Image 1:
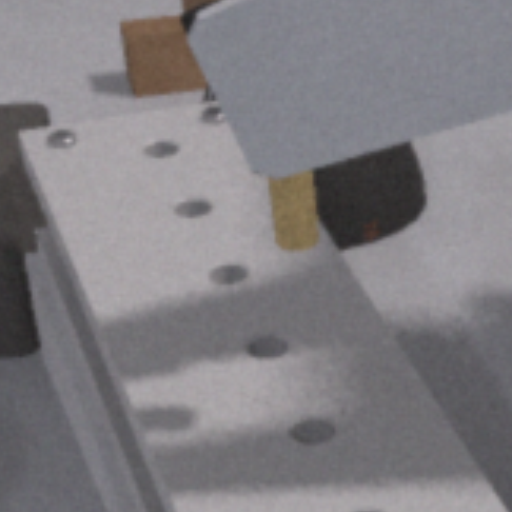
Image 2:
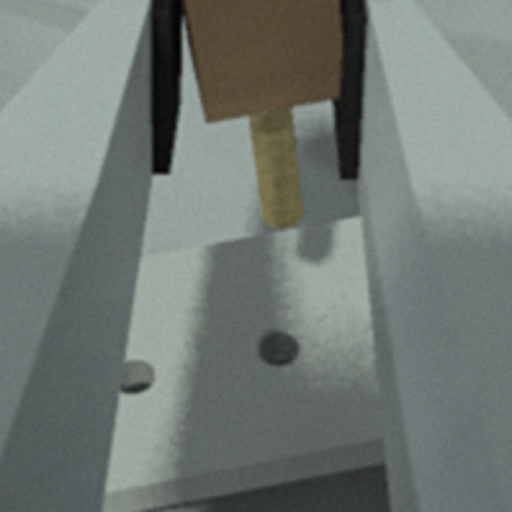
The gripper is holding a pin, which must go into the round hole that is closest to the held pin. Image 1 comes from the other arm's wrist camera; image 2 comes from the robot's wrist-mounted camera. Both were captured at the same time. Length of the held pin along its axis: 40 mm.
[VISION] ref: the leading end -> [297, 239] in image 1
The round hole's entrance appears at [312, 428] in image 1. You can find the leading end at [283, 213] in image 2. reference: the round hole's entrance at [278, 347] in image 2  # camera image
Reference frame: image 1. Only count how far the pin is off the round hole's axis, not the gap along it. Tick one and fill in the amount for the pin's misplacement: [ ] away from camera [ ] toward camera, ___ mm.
Away from camera, 2.1 mm
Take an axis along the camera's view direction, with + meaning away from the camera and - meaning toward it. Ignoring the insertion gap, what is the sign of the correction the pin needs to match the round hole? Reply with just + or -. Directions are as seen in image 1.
-
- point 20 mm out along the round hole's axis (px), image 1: [304, 285]
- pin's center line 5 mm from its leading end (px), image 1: [292, 200]
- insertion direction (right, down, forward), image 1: [-0.04, 0.78, 0.62]
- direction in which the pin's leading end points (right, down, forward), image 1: [0.01, 0.76, 0.65]
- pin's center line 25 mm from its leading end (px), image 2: [261, 43]
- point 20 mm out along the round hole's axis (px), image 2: [267, 243]
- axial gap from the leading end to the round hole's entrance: 24.8 mm
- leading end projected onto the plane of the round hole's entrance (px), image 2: [295, 344]
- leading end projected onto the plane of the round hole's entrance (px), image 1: [307, 418]
